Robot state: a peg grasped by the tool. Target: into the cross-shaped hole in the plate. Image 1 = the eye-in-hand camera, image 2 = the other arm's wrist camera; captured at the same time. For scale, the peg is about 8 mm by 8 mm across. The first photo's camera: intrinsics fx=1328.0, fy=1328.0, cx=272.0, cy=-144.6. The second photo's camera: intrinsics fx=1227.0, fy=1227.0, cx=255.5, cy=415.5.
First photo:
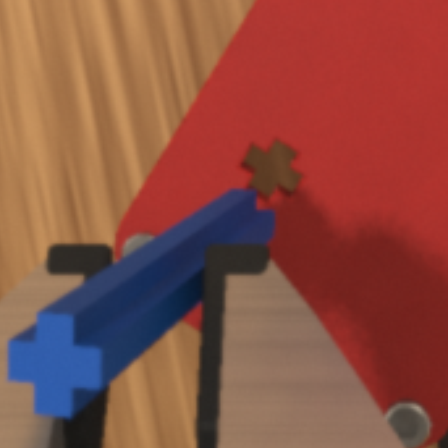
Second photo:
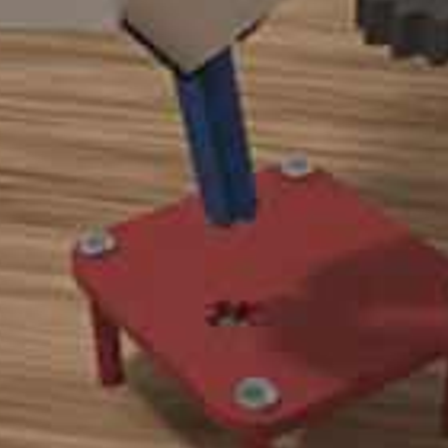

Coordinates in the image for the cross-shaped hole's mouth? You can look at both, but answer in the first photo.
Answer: (271, 172)

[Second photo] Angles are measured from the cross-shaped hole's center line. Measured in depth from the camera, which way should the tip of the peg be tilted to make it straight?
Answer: Toward the camera

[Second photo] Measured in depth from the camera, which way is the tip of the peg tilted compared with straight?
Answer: Away from the camera

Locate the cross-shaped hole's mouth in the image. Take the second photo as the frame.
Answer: (232, 313)

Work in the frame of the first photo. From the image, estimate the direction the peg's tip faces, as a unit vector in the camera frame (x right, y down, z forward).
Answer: [0.23, 0.08, 0.97]

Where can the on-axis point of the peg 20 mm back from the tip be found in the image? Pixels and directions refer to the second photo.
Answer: (209, 99)

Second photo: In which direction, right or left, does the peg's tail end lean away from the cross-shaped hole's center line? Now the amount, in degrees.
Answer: left, 8 degrees

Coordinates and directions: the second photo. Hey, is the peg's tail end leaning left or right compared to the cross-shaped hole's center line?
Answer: left

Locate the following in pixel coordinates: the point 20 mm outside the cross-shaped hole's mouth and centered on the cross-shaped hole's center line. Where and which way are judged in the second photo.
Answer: (229, 210)

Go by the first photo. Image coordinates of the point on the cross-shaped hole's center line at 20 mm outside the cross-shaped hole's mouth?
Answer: (257, 210)

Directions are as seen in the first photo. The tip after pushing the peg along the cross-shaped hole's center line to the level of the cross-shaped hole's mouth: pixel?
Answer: (259, 180)

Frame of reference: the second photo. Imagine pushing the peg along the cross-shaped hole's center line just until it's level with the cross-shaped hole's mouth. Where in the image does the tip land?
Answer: (234, 321)

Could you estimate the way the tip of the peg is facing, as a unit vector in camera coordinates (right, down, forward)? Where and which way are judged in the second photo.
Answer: [0.15, 0.66, 0.73]

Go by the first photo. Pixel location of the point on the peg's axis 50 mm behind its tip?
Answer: (105, 325)

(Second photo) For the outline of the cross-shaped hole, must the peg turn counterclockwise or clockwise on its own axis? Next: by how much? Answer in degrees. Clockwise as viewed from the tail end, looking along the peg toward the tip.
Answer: clockwise, 31 degrees

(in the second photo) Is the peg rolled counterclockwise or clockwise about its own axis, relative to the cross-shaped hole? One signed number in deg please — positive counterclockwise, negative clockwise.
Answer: 31

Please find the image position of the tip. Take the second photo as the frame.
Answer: (232, 212)

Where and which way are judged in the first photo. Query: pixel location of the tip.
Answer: (243, 221)

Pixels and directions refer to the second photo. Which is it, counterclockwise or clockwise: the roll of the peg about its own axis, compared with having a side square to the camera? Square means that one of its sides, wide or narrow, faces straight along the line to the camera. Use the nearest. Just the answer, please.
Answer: clockwise

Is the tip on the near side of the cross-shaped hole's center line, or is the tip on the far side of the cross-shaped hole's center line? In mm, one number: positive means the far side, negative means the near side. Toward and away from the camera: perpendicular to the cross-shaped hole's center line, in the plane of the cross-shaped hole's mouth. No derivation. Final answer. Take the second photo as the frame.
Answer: -2.1

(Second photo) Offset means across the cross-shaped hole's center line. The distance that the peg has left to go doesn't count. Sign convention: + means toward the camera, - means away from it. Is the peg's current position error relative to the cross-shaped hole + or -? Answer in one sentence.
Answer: The error is +.

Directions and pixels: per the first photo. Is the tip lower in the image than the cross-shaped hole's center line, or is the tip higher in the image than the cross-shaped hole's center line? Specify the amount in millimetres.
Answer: lower, 1.2 mm

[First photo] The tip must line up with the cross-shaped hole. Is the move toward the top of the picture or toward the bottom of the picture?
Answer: up
